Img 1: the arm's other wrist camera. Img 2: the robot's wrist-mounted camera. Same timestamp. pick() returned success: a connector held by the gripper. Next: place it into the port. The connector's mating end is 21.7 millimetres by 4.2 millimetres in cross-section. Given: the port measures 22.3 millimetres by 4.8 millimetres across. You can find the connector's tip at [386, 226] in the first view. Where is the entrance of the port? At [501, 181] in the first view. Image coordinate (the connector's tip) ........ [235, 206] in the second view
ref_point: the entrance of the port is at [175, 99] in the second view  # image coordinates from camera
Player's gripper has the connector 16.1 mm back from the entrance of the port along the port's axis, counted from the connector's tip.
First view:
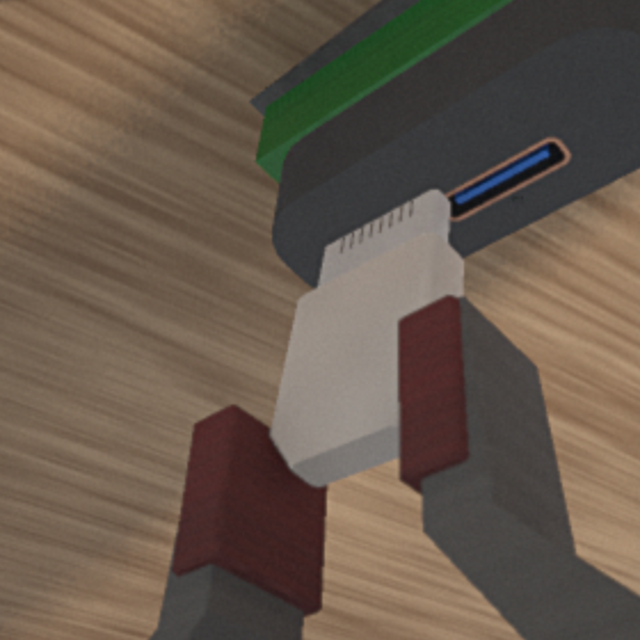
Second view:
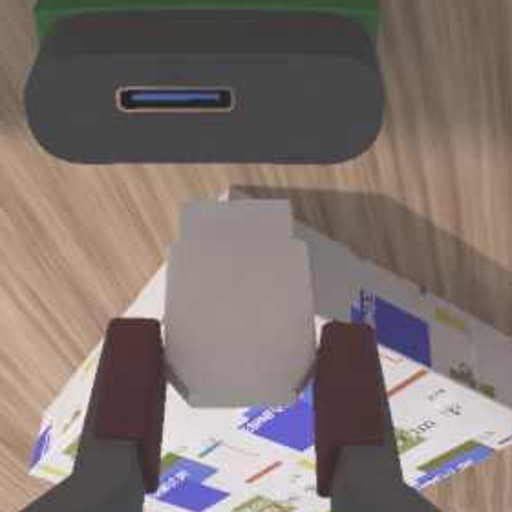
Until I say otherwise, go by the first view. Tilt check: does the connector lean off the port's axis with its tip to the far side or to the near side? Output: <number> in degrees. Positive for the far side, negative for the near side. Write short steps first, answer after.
Tip at [386, 226]
30 mm back along its center line: [365, 377]
If it were straight, that would be at [377, 381]
The difference has a component of 3.4 px to the near side
At about 4.8 px/mm, that's 3.4 / 4.8 = 0.7 mm
Its back end leans asin(0.7 / 30) = 1° that way, so its tip points to the far side
=> 1
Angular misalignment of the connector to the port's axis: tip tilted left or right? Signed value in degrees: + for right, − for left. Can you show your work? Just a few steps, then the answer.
Tip at [386, 226]
30 mm back along its center line: [365, 377]
If it were straight, that would be at [377, 381]
The difference has a component of 11.8 px left
At about 7.58 px/mm, that's 11.8 / 7.58 = 1.6 mm
Its back end leans asin(1.6 / 30) = 3° that way, so its tip points right
=> 3
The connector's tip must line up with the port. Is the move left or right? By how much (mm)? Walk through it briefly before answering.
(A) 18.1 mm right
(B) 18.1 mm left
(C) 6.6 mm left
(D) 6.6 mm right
Tip at [386, 226], port at [501, 181]
Gap along the axis ≈ 16.1 mm
Pushed straight in, it lands at [390, 159]
Its miss has a component of 111.3 px left
Scale that way ≈ 6.15 px/mm
Offset = 111.3 / 6.15 = 18.1 mm
=> A
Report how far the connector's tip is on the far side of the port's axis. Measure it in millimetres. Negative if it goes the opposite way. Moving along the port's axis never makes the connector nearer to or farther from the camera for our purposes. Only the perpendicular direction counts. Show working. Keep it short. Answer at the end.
The first view: tip at [386, 226], port at [501, 181]
The second view: tip at [235, 206], port at [175, 99]
Let g be the gap along the axis, d the offset away from the first view's camera, and s the offset to the right in the first view
s ≈ -18.1 mm
In the first view it looks 5.4 mm out along the axis: 0.64 g + 0.77 d + 0.07 s = 5.4
In the second view it looks 19.6 mm out along the axis: 0.58 g - 0.72 d - 0.37 s = 19.6
Solving: g = 16.2 mm, d = -4.8 mm
=> -4.8
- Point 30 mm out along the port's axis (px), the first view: [509, 315]
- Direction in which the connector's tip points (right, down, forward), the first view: [0.11, -0.75, 0.65]
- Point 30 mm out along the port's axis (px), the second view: [164, 201]
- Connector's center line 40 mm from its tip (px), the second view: [241, 384]
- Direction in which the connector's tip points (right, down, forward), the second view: [-0.03, -0.83, 0.56]
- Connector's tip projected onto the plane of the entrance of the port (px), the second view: [235, 154]
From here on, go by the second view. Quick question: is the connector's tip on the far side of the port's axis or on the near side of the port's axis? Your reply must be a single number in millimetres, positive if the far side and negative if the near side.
13.6
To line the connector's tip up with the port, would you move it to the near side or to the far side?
Near side
